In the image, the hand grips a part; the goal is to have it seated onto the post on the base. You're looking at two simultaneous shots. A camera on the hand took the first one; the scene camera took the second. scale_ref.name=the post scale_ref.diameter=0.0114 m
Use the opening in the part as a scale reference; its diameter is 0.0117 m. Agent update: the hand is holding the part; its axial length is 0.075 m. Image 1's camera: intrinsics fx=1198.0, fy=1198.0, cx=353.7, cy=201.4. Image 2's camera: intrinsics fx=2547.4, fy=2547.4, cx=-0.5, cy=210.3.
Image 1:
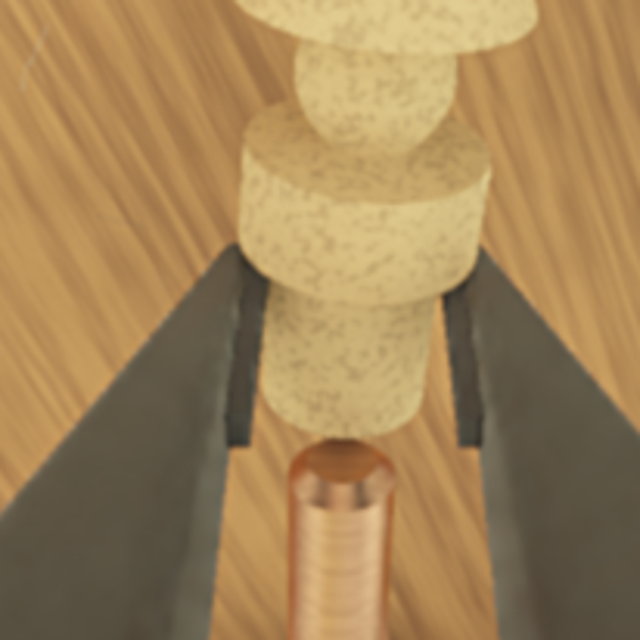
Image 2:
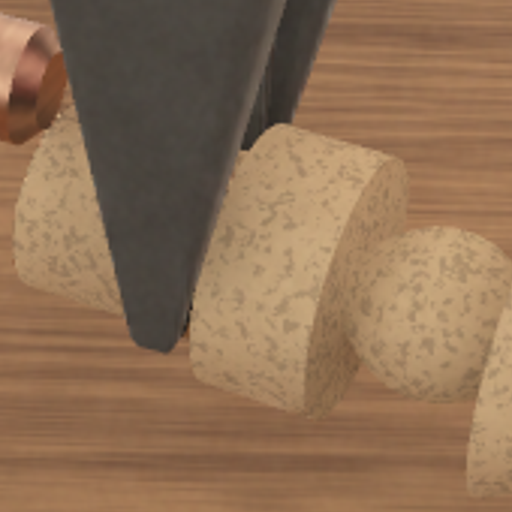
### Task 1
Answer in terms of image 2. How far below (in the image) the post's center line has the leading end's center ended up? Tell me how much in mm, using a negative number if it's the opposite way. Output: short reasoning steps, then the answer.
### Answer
Leading end at (54, 193), post at (51, 90)
Gap along the axis ≈ 0.7 mm
Pushed straight on, it lands at (48, 191)
Its miss has a component of 98.8 px toward the bottom of the picture
Scale that way ≈ 10.78 px/mm
Offset = 98.8 / 10.78 = 9.2 mm
Answer: 9.2

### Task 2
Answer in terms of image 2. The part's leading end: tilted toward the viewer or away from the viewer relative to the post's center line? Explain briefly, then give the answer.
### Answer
If it were straight, the part would be seen about 72° from end-on
It's seen about 69° from end-on
Its back end leans 72 - 69 = 3° toward the viewer, so its leading end points away from the viewer
Answer: Away

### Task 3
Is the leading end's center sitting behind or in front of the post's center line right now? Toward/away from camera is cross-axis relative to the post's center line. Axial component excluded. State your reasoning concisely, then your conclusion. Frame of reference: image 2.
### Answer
Image 2: leading end at (54, 193), post at (51, 90)
Image 1: leading end at (341, 387), post at (342, 459)
Let g be the gap along the axis, d the offset away from image 2's camera, and s the offset downward in image 2
s ≈ 9.2 mm
In image 2 it looks 2.7 mm out along the axis: 0.95 g + 0.32 d - 0.01 s = 2.7
In image 1 it looks -0.3 mm across the axis (right is positive): -0.83 d + 0.56 s = -0.3
Solving: g = 0.7 mm, d = 6.6 mm
Answer: Behind
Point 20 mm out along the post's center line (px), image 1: (347, 299)
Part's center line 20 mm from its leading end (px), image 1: (358, 233)
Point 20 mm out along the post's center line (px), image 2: (258, 143)
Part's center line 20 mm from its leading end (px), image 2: (250, 255)
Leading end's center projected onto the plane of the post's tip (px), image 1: (341, 392)
